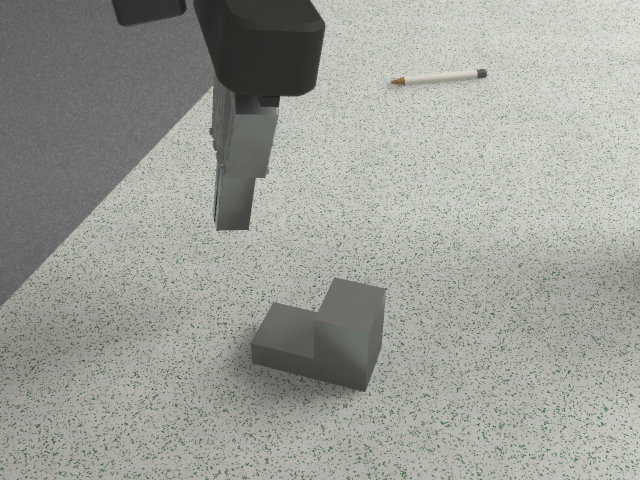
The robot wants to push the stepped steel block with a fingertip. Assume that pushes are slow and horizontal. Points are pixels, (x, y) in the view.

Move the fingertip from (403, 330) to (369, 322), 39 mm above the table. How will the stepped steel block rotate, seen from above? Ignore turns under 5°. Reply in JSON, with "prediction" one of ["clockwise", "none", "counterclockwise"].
{"prediction": "none"}
